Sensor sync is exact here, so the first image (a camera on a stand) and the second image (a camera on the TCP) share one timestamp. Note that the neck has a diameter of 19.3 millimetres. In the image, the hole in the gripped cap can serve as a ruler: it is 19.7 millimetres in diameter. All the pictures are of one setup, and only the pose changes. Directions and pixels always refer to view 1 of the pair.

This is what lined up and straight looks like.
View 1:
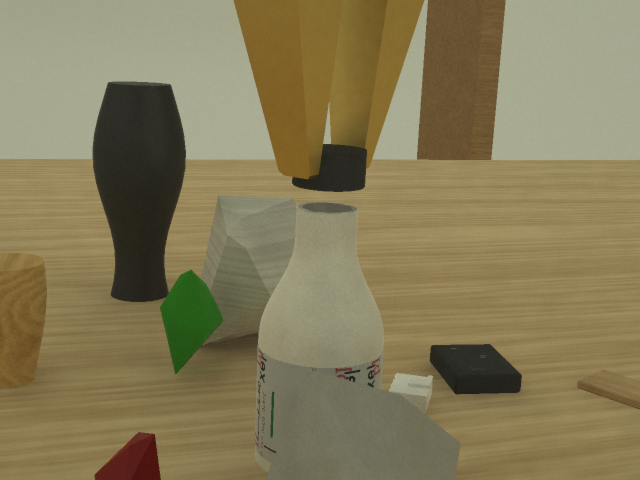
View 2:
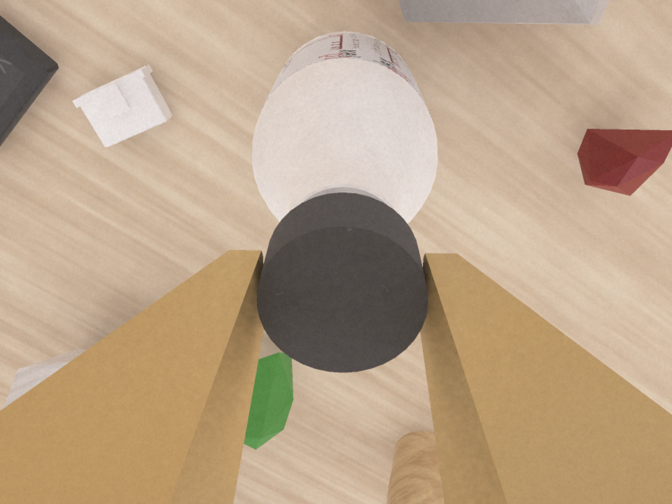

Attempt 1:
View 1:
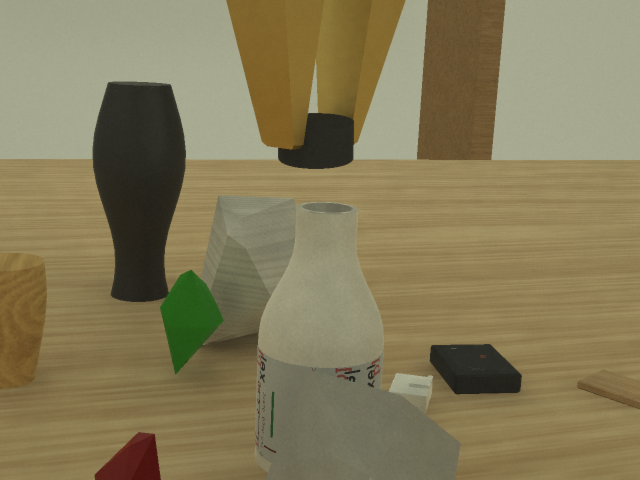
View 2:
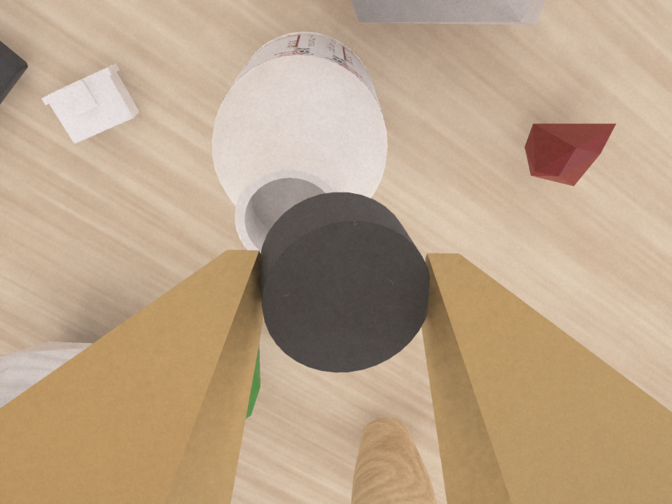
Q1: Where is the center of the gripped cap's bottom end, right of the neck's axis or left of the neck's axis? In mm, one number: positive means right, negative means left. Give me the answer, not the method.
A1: -4.2
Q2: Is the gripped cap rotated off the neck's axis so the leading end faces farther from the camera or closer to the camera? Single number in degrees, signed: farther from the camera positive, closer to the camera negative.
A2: 7.5
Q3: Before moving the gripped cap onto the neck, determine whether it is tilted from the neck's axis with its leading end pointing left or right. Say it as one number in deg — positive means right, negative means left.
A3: 2.4
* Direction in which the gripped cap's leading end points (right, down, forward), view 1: [0.00, 0.94, 0.35]
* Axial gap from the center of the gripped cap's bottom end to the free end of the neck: 15.8 mm
